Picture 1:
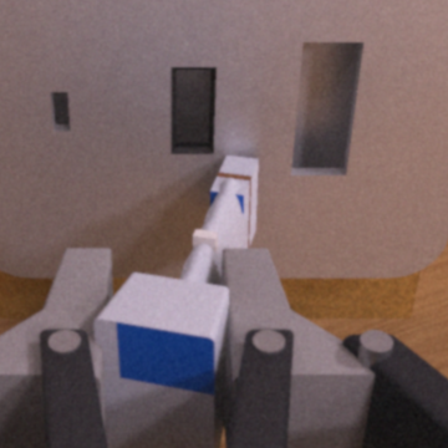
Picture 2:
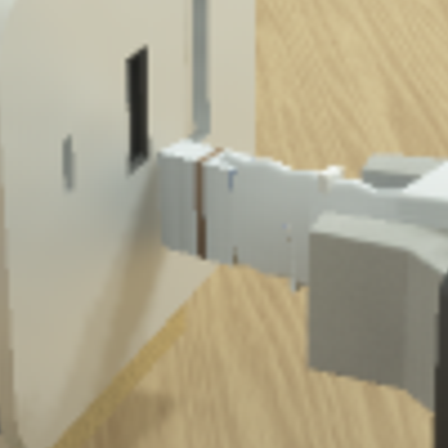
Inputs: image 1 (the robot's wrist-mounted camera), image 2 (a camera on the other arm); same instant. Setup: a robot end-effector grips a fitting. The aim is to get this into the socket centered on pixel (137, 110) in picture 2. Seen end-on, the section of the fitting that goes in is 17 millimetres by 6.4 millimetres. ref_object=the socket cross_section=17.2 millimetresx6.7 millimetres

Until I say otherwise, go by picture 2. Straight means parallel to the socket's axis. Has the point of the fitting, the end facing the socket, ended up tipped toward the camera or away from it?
Away from it
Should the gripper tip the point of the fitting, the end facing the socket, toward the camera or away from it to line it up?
Toward the camera
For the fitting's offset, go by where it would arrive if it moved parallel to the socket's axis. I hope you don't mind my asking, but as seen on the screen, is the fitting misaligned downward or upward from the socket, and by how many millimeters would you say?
Downward, 12.6 mm
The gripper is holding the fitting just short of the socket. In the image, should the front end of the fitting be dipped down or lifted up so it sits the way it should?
down
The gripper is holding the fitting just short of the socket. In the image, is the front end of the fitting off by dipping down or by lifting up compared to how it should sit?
up
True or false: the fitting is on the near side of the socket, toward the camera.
False
